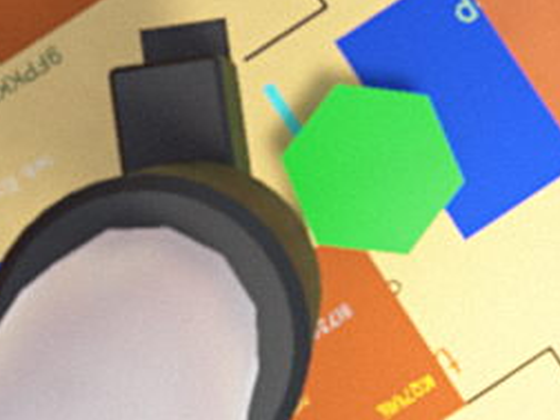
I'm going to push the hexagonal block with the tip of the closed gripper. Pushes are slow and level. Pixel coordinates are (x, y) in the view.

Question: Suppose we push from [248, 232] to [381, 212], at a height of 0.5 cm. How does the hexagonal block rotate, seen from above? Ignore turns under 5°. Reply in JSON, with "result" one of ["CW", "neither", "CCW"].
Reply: {"result": "CCW"}
